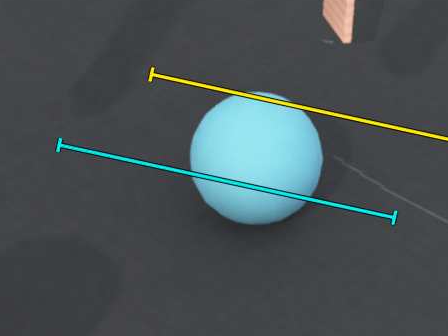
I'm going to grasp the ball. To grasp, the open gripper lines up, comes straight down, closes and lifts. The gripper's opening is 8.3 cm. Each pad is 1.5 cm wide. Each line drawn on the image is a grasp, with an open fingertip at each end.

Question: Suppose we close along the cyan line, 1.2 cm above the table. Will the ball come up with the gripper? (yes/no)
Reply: yes
